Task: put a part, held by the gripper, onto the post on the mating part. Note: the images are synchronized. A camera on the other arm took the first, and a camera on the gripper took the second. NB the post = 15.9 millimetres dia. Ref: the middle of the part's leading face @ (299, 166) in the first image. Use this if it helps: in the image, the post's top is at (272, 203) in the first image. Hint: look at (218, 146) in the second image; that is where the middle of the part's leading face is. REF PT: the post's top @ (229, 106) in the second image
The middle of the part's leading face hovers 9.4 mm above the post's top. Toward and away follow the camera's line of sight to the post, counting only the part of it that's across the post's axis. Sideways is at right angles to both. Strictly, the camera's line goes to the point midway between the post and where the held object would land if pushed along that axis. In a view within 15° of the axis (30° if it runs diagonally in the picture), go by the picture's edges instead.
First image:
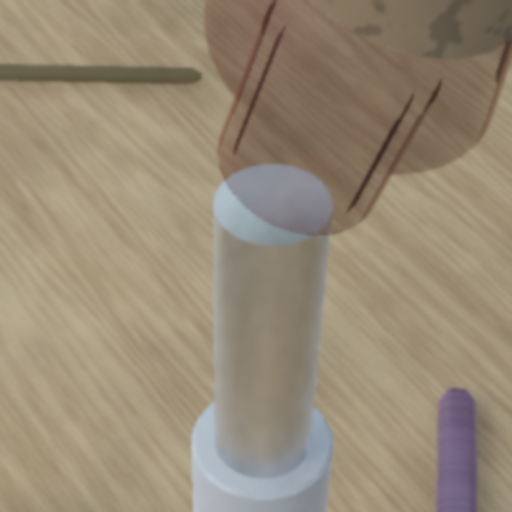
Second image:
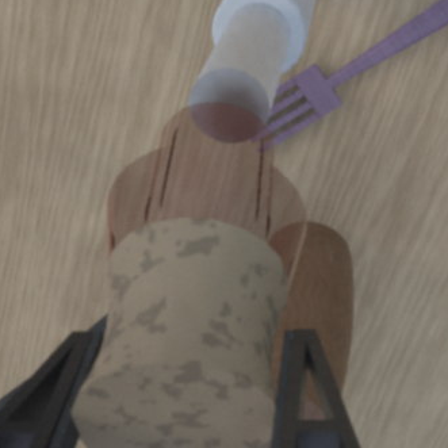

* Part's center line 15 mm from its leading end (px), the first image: (338, 82)
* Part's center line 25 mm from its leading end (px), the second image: (205, 241)
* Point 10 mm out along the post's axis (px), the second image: (221, 125)
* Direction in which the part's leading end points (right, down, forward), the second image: [-0.03, -0.68, 0.73]
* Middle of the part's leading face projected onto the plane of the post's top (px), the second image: (225, 127)
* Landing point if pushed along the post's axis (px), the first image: (295, 222)
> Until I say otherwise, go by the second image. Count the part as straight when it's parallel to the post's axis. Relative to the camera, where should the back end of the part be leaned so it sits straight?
Toward the camera
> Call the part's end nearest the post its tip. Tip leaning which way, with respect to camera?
Toward the camera.
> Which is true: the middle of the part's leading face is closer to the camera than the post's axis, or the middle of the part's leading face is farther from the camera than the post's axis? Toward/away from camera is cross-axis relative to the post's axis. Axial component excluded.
Farther
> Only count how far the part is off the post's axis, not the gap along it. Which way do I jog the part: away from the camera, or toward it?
toward
